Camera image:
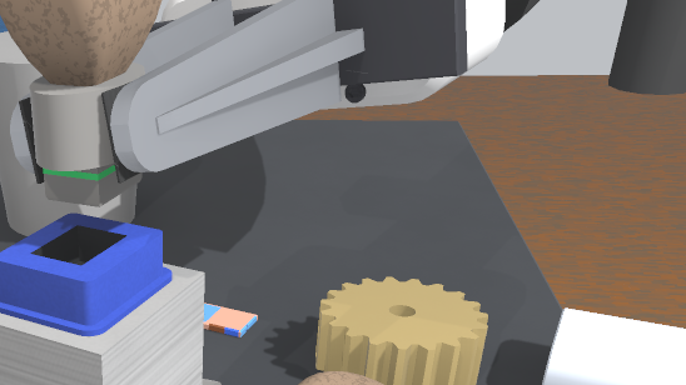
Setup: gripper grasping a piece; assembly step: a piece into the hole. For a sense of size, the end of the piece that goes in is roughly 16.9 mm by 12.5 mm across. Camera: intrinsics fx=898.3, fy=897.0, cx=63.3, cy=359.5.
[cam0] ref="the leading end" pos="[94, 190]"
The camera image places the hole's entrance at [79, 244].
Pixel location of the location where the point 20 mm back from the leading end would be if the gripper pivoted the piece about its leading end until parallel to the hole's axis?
[90, 90]
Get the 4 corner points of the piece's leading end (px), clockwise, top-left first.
[48, 199], [90, 175], [140, 181], [99, 207]
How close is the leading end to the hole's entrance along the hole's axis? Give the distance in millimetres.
10 mm
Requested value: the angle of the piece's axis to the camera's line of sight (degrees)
71 degrees
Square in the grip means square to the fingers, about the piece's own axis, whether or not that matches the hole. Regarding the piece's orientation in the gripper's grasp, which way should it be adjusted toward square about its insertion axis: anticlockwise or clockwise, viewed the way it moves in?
Clockwise
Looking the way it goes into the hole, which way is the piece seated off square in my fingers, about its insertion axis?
Counterclockwise
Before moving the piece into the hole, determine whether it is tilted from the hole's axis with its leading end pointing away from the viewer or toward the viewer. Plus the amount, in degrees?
toward, 1 degree
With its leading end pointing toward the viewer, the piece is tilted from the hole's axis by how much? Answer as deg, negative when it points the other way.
1
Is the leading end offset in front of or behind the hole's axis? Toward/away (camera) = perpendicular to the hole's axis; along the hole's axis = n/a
behind
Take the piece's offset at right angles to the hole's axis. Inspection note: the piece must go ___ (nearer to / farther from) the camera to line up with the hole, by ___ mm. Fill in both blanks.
Nearer to, 3 mm
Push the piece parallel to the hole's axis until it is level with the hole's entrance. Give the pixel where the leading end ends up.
[96, 238]
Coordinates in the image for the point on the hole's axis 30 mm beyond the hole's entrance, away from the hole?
[71, 96]
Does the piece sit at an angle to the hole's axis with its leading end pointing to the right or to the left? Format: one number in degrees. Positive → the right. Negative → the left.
1
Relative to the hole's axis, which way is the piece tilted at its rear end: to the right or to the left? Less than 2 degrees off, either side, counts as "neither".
neither
